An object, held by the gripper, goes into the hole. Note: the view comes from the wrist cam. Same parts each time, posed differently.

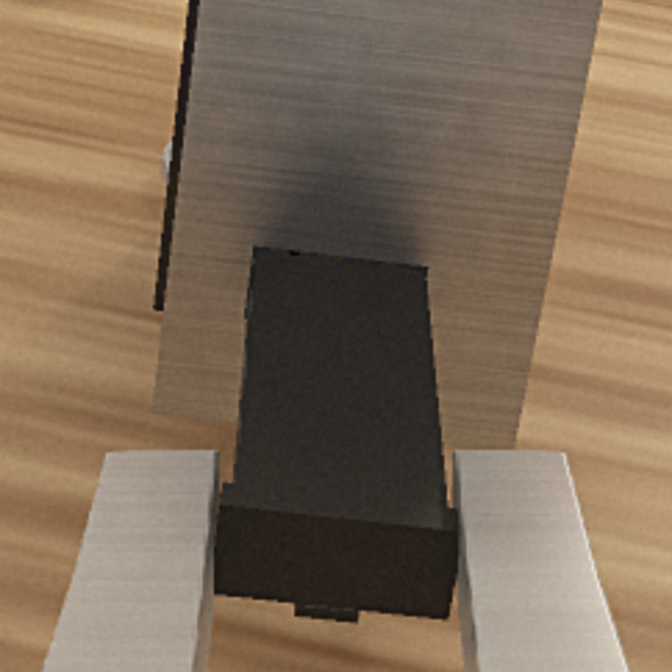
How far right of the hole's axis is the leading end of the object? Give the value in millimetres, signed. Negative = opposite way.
0.0

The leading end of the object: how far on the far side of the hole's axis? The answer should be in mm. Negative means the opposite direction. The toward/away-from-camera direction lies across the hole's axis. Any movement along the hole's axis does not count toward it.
-0.1

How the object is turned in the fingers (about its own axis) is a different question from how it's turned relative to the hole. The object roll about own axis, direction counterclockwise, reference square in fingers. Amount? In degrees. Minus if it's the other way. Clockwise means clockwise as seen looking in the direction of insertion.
-8

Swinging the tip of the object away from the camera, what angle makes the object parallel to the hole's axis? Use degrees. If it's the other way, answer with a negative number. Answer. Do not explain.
0

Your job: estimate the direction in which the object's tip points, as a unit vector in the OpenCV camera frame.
[0.00, -0.33, 0.94]

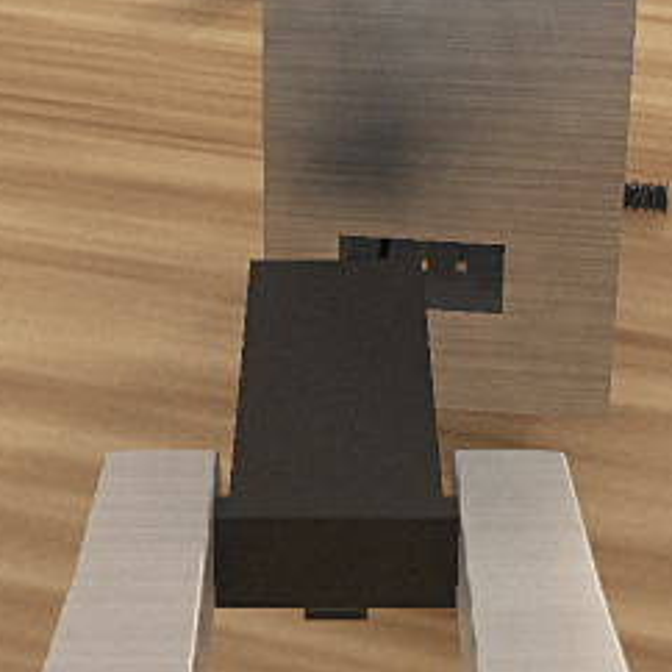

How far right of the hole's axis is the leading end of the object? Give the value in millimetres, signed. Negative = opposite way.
-5.9

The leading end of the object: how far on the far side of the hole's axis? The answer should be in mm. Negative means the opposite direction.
-2.4

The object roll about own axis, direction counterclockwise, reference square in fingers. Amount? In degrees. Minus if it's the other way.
0

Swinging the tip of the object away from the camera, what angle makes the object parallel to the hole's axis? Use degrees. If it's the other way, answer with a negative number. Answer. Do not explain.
-1

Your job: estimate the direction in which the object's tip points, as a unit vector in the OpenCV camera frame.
[0.00, -0.33, 0.94]

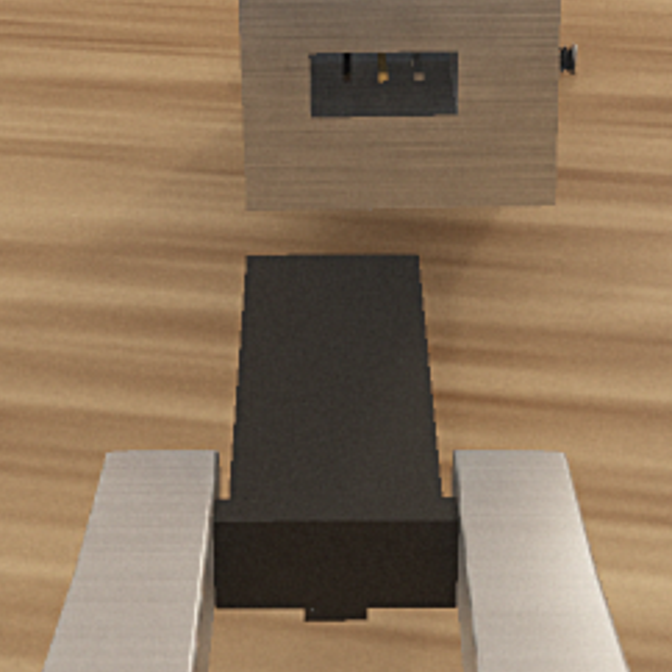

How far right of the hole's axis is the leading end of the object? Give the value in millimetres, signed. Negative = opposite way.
-4.3

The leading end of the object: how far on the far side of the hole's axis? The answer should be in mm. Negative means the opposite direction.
3.5

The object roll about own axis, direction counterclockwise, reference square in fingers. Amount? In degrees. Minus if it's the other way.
0

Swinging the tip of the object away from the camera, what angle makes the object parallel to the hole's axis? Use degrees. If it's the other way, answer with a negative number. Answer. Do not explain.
1

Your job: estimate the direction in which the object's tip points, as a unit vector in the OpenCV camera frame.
[-0.01, -0.35, 0.94]

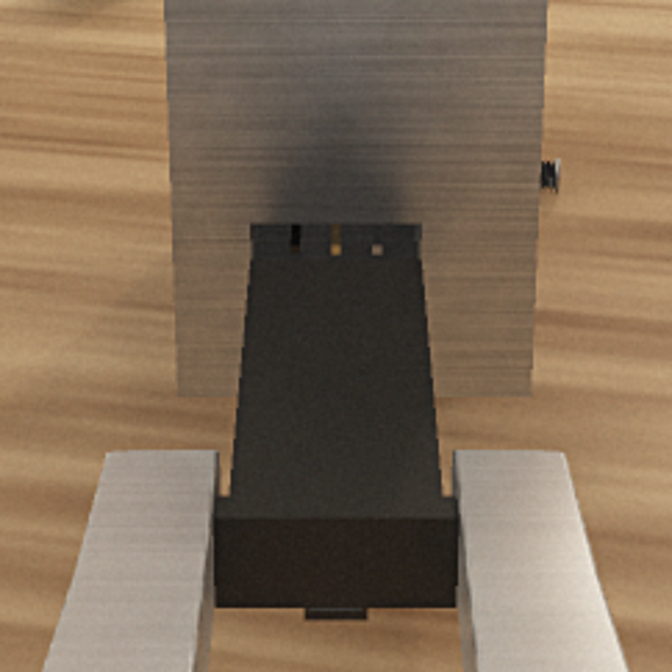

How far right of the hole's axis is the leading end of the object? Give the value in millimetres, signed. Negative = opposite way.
0.0

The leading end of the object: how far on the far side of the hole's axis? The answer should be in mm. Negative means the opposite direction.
0.0

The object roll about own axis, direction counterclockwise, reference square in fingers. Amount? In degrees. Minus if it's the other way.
0

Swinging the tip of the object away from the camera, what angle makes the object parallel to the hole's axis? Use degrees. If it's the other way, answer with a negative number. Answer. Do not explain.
0

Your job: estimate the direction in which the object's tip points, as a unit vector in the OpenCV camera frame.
[0.00, -0.33, 0.94]

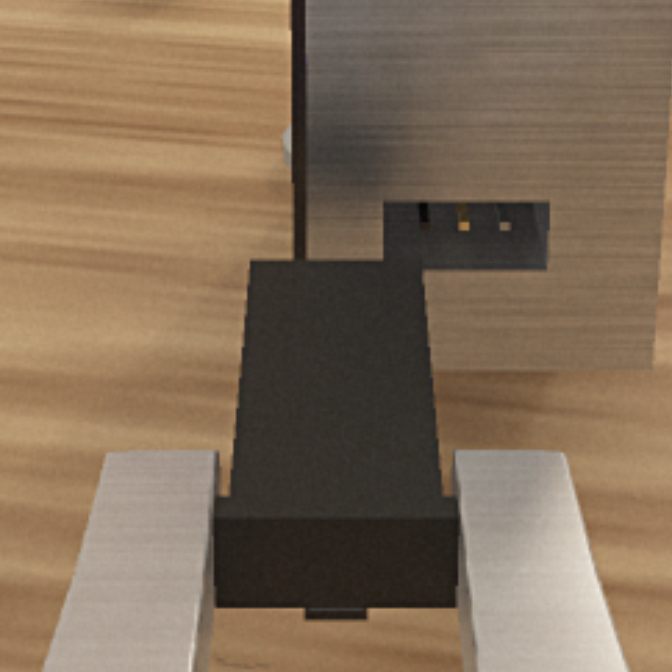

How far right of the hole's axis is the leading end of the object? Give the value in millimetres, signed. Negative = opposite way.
-9.7

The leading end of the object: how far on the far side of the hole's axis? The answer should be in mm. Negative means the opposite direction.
-0.9

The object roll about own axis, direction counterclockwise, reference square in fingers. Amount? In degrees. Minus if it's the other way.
0

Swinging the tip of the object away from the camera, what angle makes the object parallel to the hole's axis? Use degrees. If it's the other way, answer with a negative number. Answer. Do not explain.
0

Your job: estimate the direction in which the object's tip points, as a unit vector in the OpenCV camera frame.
[0.00, -0.33, 0.94]

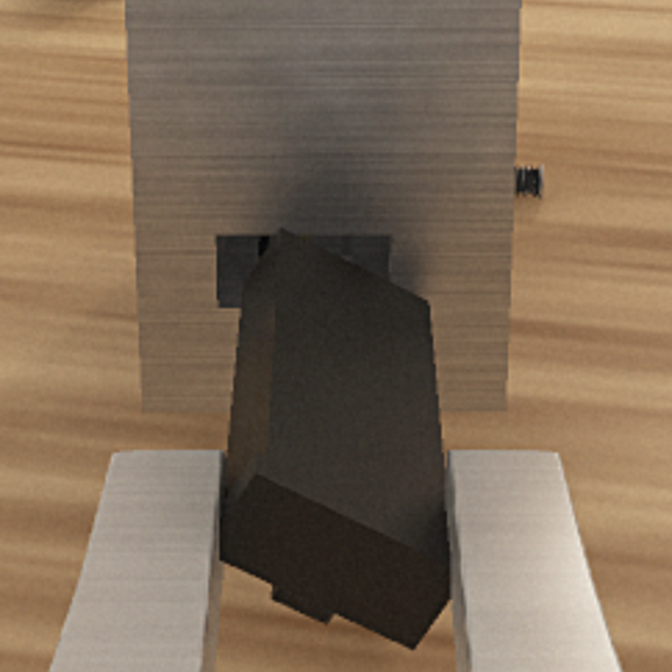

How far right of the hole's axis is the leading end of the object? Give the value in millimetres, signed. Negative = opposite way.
2.3

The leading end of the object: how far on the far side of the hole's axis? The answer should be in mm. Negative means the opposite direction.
1.1

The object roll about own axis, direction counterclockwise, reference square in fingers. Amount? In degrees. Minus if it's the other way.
-30

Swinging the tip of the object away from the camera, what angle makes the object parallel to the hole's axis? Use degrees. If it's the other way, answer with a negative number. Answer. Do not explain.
0

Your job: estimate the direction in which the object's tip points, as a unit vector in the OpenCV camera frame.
[0.00, -0.33, 0.94]
